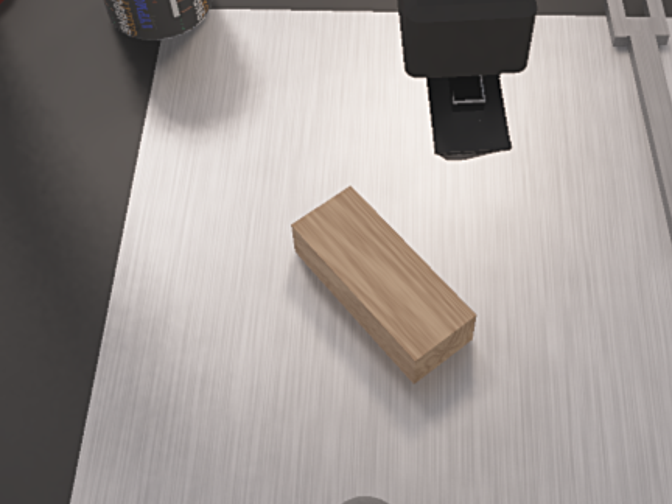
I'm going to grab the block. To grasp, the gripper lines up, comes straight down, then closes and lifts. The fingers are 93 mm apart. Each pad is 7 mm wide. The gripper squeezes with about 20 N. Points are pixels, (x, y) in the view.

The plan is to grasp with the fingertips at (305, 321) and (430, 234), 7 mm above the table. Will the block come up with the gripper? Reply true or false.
true
